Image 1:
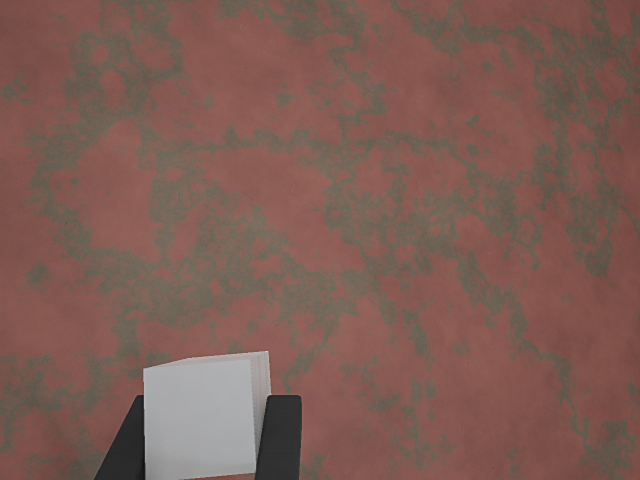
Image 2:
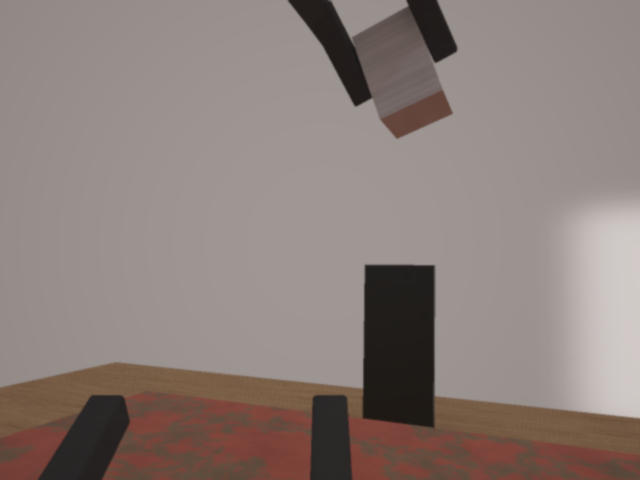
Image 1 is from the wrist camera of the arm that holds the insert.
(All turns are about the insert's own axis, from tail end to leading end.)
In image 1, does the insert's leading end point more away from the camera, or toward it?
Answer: away

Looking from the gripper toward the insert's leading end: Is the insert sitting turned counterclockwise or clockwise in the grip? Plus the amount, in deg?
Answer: counterclockwise, 5°

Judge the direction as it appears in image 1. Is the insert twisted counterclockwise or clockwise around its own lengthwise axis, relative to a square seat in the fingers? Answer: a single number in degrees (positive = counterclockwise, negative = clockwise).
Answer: 5

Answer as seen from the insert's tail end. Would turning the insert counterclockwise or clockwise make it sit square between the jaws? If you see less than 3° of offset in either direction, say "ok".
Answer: clockwise

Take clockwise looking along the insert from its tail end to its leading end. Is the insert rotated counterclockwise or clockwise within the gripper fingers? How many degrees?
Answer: counterclockwise, 5°
